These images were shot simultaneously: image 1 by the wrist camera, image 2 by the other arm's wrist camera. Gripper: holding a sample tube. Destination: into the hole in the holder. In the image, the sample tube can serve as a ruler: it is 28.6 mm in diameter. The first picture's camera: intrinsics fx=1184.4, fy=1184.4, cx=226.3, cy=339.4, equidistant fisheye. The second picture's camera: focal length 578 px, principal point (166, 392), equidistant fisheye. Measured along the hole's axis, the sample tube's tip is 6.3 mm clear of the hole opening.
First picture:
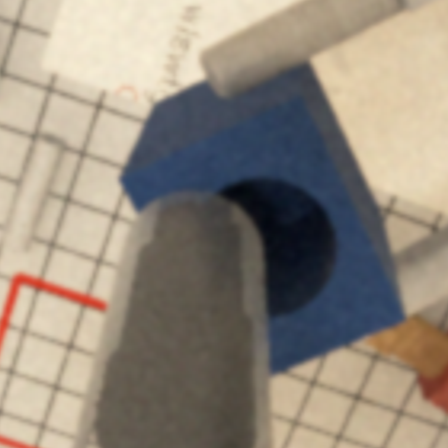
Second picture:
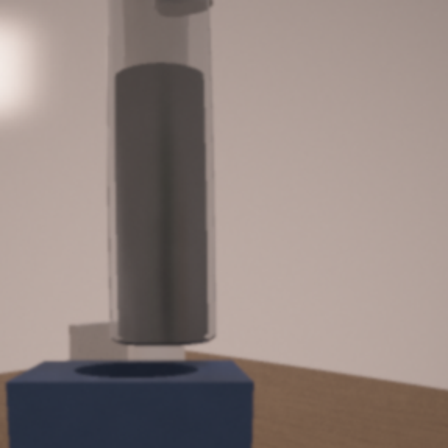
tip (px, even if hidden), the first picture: (192, 256)
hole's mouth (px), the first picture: (262, 249)
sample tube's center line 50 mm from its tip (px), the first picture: (182, 361)
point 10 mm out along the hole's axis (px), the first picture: (261, 266)
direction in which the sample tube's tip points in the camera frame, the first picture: [0.01, -0.41, 0.91]
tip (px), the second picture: (163, 340)
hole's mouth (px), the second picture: (136, 369)
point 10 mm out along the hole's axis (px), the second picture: (135, 329)
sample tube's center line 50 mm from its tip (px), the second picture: (160, 156)
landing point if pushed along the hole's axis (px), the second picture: (163, 363)
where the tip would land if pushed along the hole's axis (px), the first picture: (194, 245)
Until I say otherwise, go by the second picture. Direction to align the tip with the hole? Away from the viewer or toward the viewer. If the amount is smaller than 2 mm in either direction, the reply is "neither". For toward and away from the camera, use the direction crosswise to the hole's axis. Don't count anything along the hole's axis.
toward
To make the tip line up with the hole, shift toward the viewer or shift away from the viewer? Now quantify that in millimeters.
toward, 12.2 mm
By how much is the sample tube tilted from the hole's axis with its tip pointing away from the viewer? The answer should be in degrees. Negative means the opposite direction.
2
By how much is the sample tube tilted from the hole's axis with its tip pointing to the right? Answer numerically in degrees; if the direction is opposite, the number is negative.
1
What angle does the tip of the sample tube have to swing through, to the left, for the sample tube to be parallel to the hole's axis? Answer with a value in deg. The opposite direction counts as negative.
1
